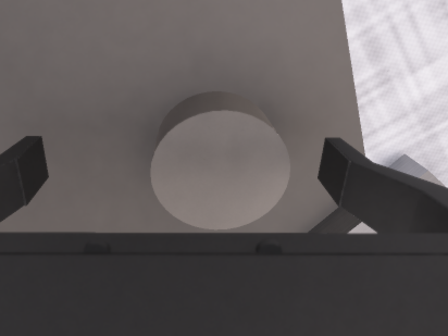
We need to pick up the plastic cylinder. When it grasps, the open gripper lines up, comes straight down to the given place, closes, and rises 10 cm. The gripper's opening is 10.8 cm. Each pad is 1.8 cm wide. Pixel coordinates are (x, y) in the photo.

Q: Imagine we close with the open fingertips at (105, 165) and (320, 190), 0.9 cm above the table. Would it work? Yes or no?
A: Yes
